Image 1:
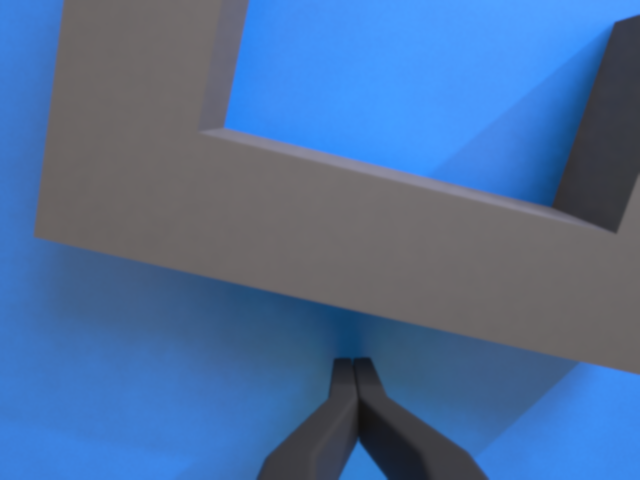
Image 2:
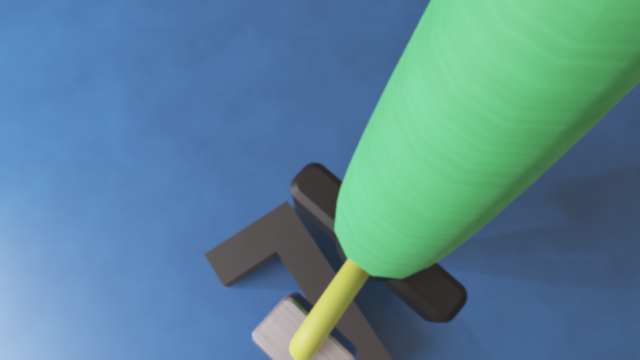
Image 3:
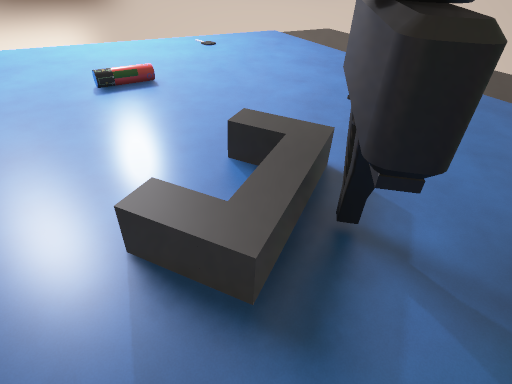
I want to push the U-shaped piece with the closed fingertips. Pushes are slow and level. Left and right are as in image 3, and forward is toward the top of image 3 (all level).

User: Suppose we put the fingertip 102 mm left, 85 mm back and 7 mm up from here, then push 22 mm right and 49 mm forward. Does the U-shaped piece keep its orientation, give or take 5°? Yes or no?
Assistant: Yes
